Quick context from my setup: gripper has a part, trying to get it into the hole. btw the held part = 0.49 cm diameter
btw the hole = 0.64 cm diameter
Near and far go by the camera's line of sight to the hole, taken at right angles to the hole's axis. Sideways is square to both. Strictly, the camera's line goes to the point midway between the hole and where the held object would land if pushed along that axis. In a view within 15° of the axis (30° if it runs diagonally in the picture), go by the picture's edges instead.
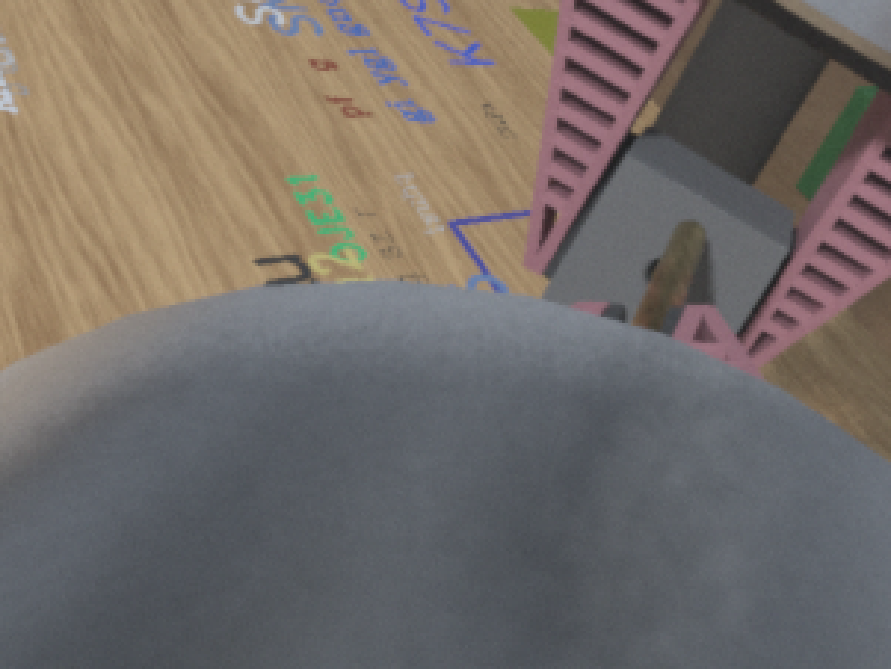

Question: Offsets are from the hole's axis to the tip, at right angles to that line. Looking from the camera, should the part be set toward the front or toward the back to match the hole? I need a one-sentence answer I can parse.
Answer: It should be set toward the back.
